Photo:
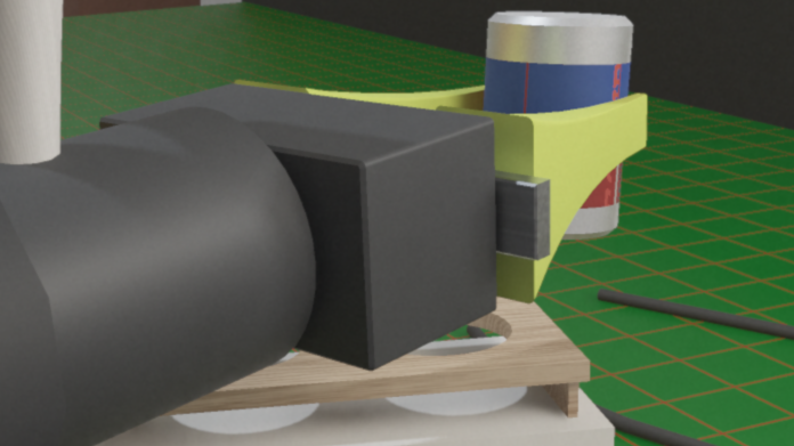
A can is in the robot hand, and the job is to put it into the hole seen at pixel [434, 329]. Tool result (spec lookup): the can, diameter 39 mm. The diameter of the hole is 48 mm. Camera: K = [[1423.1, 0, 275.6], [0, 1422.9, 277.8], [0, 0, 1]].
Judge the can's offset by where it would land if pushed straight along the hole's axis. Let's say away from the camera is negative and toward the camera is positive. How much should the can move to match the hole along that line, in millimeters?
-24.2 mm
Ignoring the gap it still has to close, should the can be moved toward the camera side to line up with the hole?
No
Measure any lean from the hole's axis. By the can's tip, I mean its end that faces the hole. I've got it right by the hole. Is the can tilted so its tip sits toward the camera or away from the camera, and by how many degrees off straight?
Tip toward the camera, 5°
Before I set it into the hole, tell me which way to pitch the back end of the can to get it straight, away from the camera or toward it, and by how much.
Toward the camera by 5°
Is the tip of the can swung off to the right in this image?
No.
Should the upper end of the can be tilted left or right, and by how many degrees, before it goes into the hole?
Left, 3 degrees
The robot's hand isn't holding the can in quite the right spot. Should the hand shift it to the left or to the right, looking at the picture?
It should shift it to the left.
